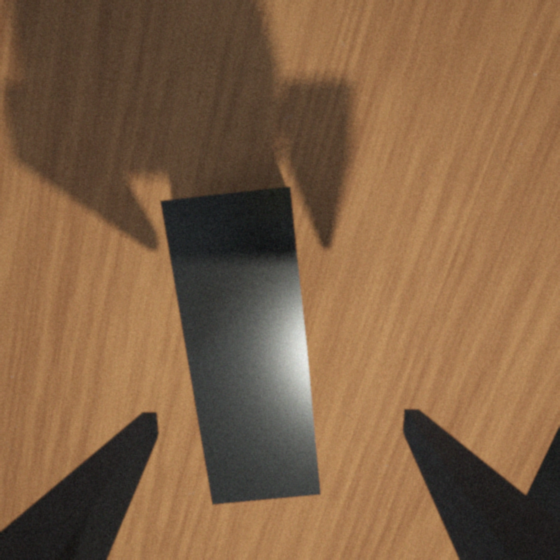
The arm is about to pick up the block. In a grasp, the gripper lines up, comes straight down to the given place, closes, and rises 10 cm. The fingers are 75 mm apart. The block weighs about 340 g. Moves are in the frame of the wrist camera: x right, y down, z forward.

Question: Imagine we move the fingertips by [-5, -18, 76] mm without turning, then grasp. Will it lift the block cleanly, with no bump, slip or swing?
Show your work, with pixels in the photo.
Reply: Open fingertips: [195, 330] and [346, 329]
Their height above the table: 20 mm
Way in: clear.
The fingers overlap it by 45 mm from their tips.
Width at the pads: 47 mm
Once gripped, the pads press on it about 5° from head-on.
Weight: about 340 g
Center of mass: [252, 331], 4 mm horizontally from the middle of where it's gripped
The pads can hold that.
Answer: Yes.
